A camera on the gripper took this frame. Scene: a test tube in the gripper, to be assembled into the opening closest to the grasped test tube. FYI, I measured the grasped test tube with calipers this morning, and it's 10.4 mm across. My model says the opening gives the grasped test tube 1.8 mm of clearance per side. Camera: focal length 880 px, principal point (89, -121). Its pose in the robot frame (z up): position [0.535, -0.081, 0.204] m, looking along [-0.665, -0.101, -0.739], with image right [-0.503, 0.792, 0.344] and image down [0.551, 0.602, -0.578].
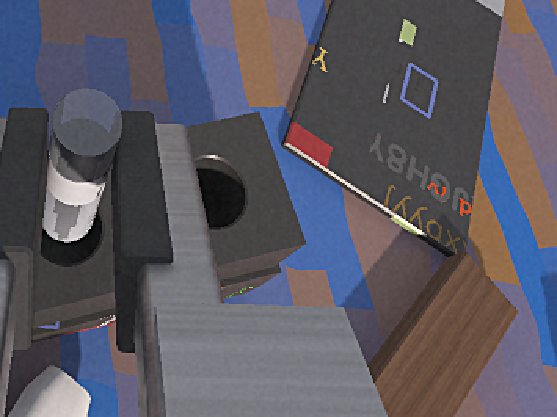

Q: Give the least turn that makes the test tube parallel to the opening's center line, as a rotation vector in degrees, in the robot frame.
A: [-2, 1, 1]
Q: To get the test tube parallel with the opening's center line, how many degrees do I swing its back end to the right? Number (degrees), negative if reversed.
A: 1.2
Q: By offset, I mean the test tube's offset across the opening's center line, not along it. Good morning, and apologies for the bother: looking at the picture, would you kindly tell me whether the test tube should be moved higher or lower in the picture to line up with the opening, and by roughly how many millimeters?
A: Lower, by 1 mm
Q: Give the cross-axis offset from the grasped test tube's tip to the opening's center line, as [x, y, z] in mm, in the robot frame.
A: [0.5, 0.9, 0.1]
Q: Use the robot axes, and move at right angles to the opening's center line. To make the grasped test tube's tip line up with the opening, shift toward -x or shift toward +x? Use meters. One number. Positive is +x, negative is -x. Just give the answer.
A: 0.000
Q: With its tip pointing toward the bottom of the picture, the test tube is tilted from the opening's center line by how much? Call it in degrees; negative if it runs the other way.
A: 2.1
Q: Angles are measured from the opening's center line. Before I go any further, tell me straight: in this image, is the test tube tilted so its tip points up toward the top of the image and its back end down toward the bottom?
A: No
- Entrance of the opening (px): (67, 225)
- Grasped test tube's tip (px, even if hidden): (66, 215)
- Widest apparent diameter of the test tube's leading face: 50 px
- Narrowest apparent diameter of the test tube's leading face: 48 px
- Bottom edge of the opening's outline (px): (66, 263)
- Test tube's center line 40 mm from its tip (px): (83, 141)
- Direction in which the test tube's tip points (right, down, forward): [-0.09, 0.59, 0.80]
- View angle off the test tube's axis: 16.0°
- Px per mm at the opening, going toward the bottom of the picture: 5.3
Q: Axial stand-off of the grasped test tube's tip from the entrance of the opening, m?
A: Unclear when looking along the axis: roughly 0.000 to 0.017 m. A look from the side would help.
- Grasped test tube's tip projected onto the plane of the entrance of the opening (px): (64, 220)
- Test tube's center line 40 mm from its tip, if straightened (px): (88, 151)
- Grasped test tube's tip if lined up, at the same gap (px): (69, 220)
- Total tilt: 2.5°
